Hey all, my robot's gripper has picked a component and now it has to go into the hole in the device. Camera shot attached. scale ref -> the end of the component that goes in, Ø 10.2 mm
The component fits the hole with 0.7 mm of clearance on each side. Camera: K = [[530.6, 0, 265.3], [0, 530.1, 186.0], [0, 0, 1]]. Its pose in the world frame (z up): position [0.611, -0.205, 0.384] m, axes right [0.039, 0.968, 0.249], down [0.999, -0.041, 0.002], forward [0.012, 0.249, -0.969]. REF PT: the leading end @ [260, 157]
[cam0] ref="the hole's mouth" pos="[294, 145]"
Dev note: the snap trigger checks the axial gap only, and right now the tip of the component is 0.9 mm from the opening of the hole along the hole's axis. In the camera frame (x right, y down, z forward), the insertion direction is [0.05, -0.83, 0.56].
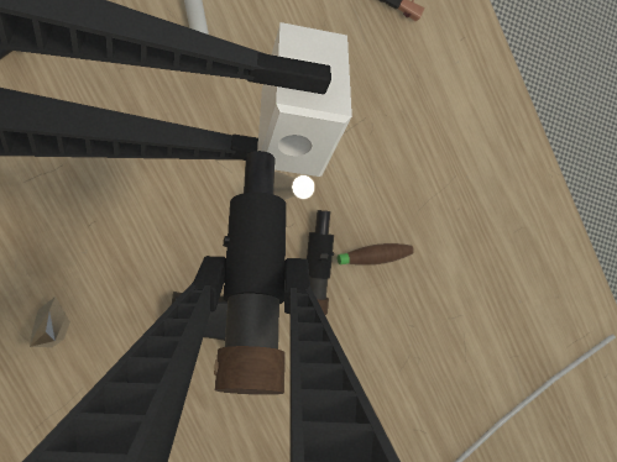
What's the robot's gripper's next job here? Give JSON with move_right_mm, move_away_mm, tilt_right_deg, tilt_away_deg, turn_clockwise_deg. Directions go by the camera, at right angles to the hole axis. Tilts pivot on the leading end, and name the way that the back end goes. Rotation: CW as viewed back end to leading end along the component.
{"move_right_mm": 11.6, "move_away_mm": -6.5, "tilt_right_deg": -1, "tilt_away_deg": -9, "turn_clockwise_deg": 0}

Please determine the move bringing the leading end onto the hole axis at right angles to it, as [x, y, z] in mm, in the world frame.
[-2.7, 10.0, 8.3]

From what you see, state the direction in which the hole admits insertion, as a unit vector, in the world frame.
[-0.82, 0.22, -0.53]

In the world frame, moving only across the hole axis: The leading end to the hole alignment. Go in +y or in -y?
+y

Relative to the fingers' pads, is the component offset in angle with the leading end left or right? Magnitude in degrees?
0 degrees
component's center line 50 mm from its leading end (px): [253, 301]
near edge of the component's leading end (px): [260, 151]
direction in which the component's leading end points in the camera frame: [0.04, -0.90, 0.43]
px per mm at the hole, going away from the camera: 1.8
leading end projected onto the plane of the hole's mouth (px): [260, 155]
